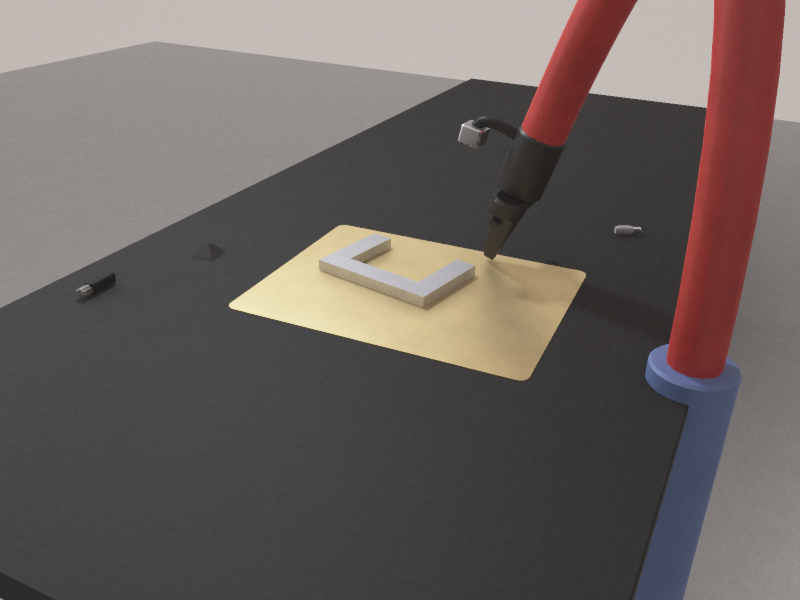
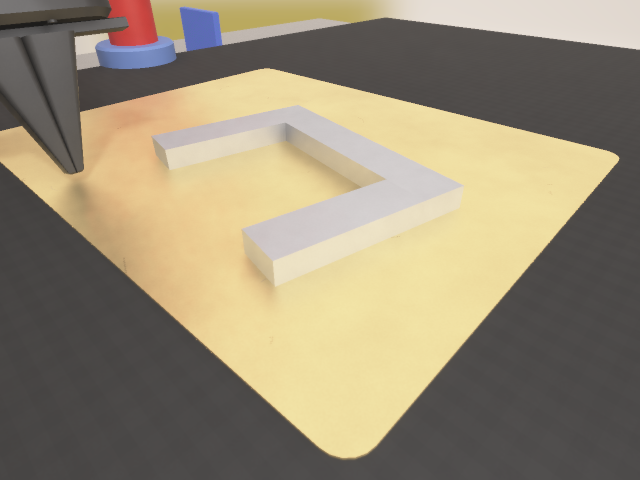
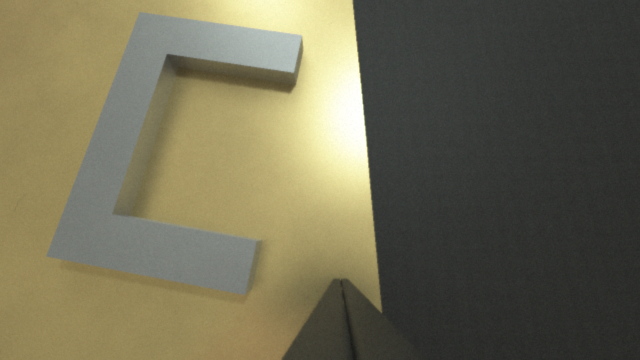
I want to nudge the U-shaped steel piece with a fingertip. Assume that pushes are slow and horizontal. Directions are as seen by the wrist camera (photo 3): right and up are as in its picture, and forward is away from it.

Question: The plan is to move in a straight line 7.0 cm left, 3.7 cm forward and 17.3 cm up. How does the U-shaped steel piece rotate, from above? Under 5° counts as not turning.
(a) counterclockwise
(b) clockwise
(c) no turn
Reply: a

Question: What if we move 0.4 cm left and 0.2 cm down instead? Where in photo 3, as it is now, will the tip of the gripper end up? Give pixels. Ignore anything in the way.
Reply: [332, 293]

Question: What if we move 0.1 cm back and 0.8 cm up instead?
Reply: [340, 276]
